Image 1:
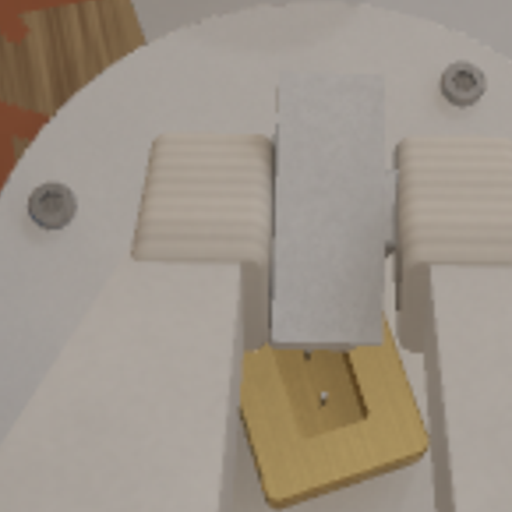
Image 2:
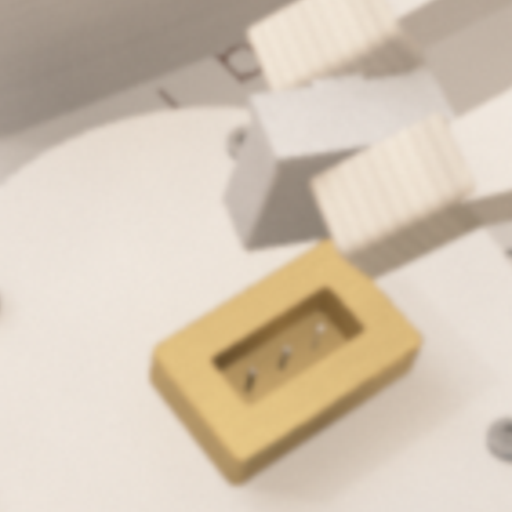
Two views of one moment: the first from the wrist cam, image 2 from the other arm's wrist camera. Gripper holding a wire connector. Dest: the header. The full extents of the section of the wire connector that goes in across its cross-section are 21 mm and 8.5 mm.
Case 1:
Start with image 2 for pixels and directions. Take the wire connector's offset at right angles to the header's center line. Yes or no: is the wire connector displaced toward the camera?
Yes

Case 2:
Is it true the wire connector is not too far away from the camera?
Yes

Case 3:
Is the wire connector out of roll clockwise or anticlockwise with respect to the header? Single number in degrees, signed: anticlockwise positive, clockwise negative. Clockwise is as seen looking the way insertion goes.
-19

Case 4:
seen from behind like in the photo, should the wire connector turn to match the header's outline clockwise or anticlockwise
anticlockwise

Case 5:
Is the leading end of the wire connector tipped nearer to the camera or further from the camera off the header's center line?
Nearer

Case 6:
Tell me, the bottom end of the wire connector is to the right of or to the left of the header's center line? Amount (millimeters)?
2 mm left

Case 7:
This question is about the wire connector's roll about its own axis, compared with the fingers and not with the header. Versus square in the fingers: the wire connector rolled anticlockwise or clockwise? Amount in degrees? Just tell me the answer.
0°

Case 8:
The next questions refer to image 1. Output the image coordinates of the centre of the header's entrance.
[308, 346]

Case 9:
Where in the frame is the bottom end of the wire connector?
[314, 240]

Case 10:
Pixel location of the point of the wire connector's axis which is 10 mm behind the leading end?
[322, 222]

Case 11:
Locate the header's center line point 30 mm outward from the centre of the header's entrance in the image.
[314, 282]

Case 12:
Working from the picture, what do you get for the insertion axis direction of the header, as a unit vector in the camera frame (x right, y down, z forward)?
[-0.04, 0.37, 0.93]

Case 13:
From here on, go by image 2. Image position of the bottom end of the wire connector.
[312, 212]

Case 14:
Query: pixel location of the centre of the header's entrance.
[288, 344]

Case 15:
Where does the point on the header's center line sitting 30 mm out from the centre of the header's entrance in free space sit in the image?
[322, 234]

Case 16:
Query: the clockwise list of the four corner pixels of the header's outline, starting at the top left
[208, 359], [327, 283], [368, 329], [247, 408]

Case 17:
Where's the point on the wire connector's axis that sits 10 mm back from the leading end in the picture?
[334, 162]

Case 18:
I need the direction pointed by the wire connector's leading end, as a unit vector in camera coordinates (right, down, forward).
[-0.13, 0.64, 0.76]

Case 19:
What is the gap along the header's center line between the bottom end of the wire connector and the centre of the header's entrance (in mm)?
37

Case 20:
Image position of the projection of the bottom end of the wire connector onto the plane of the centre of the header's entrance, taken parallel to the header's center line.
[272, 349]

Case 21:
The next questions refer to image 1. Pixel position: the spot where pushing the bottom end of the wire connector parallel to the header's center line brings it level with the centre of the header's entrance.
[306, 326]
